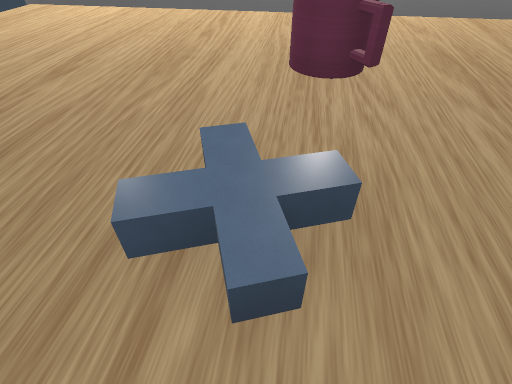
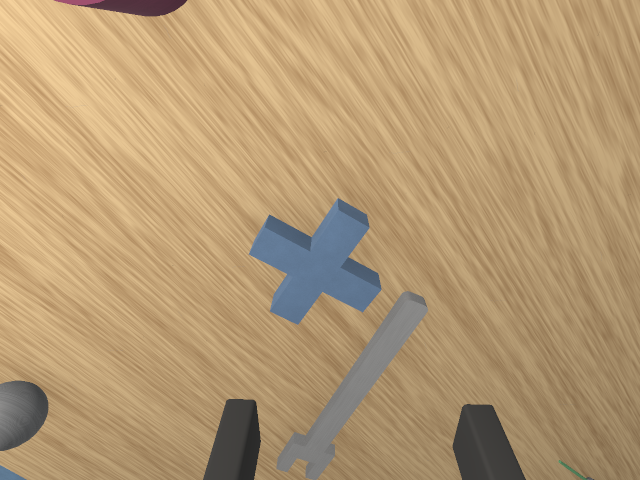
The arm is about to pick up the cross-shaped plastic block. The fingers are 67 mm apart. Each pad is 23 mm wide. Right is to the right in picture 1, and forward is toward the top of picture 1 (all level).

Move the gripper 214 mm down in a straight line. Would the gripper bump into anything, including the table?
Yes
